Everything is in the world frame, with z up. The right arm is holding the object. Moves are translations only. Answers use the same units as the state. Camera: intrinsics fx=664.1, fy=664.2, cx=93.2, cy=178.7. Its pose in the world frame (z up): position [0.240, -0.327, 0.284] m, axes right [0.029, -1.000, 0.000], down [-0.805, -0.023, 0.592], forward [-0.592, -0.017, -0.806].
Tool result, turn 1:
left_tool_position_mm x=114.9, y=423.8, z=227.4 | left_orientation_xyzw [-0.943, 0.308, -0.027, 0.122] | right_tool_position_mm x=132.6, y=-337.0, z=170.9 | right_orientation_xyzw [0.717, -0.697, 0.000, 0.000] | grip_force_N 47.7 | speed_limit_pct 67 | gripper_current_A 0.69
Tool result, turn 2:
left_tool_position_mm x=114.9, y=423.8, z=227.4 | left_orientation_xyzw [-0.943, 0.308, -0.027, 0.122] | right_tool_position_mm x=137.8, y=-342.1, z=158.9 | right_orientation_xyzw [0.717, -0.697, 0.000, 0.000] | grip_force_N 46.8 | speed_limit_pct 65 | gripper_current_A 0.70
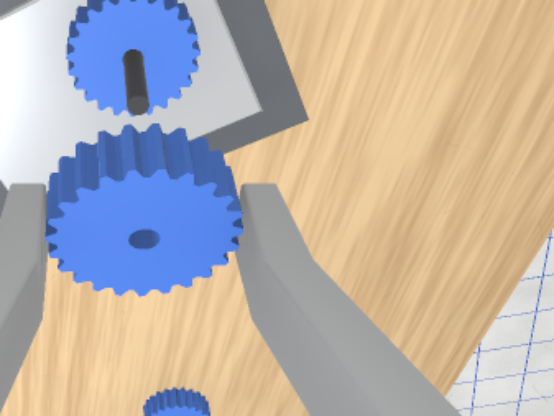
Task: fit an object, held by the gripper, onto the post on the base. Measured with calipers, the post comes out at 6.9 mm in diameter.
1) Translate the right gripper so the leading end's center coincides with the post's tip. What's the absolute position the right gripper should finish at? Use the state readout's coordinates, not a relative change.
x=136.2, y=-344.3, z=112.2
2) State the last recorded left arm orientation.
[-0.943, 0.308, -0.027, 0.122]
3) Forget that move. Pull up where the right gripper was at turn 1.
x=132.6, y=-337.0, z=170.9
